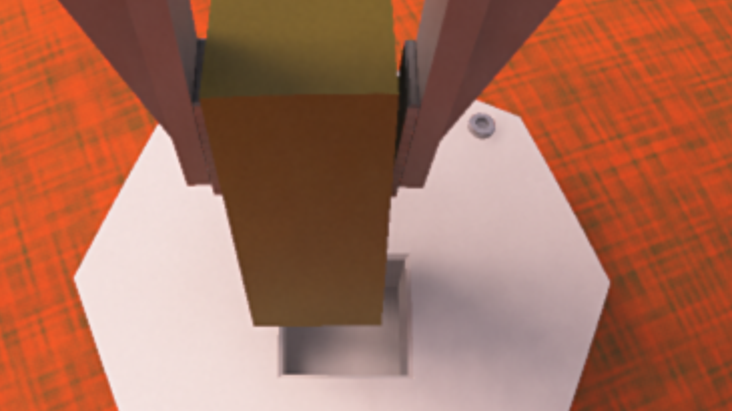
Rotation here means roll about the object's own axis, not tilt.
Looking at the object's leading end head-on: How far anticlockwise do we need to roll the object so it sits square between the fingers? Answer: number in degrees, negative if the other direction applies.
0
